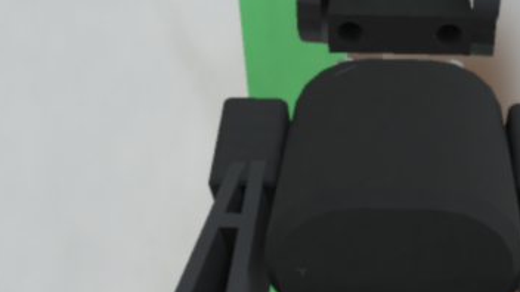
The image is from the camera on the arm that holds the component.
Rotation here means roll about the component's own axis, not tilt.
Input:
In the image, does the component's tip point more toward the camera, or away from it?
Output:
away
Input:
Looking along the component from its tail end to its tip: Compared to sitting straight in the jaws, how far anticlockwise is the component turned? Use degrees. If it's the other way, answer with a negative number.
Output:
0
